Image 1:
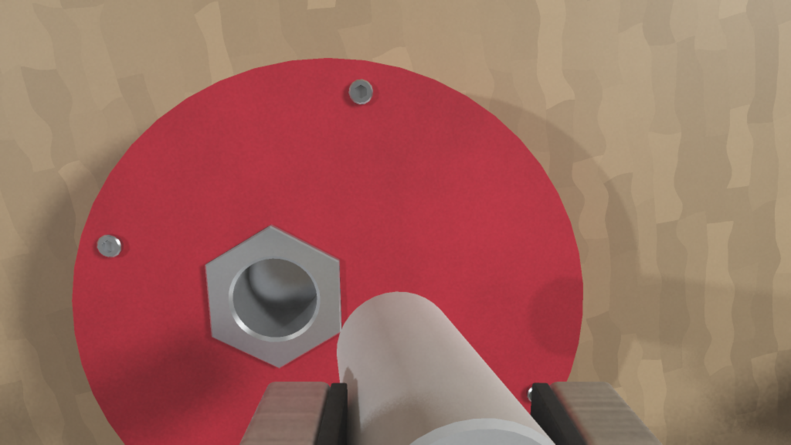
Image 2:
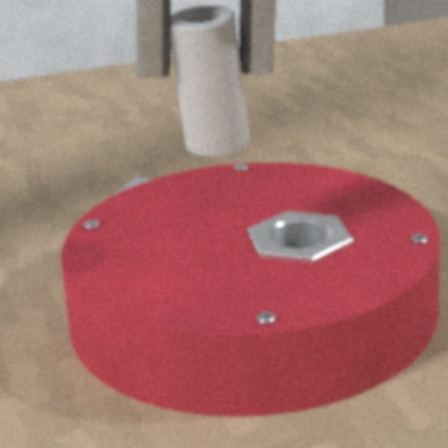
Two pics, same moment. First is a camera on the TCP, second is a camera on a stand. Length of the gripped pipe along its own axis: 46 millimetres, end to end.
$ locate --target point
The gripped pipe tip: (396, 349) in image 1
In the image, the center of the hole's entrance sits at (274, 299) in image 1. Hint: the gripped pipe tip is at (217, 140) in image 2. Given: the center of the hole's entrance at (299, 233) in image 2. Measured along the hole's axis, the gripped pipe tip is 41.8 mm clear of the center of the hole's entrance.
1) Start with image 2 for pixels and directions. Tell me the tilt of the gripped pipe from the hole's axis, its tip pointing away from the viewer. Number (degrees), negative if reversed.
+5

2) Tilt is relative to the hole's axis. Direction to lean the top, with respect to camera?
Away from the camera.

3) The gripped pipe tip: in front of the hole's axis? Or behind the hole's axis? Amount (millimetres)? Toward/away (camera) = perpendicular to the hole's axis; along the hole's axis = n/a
In front, 10 mm

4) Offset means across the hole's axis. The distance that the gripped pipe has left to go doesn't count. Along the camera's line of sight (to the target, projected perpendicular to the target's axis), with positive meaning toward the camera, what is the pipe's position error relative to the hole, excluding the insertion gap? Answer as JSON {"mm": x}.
{"mm": 10}

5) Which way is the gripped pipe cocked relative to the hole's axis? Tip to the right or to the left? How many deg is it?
Right, 4 degrees

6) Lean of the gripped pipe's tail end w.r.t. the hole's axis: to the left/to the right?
Left
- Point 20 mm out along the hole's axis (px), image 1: (260, 330)
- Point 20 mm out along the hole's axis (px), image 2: (298, 183)
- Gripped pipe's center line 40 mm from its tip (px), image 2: (202, 32)
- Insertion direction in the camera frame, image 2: [0.02, 0.94, 0.34]
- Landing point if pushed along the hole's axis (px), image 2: (223, 249)
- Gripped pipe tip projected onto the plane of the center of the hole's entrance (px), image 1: (383, 279)

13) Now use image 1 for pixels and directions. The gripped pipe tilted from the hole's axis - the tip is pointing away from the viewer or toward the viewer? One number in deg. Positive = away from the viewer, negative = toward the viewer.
+5
